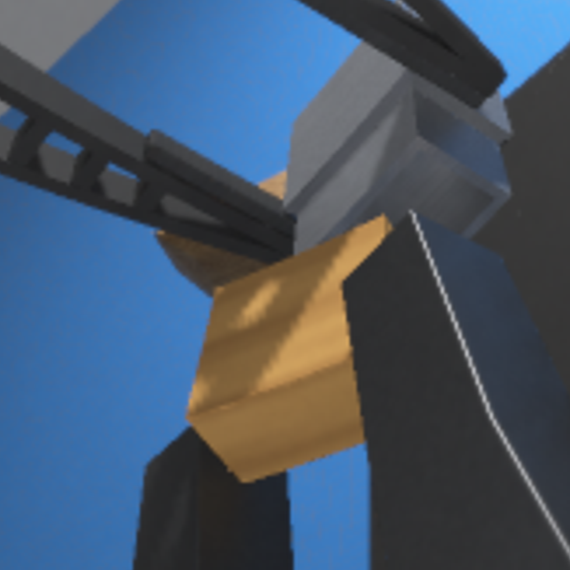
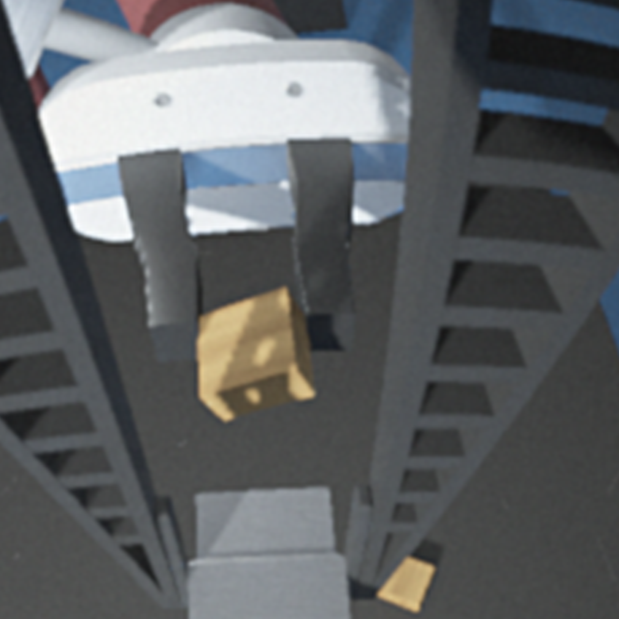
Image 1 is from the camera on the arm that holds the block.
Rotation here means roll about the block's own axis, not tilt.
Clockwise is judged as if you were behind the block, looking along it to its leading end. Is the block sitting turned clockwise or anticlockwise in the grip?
clockwise
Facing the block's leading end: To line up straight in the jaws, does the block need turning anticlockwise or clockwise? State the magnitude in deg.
23° clockwise
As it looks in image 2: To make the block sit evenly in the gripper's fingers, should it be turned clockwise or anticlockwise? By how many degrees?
23° clockwise
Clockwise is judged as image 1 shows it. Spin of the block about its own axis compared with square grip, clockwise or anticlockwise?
clockwise
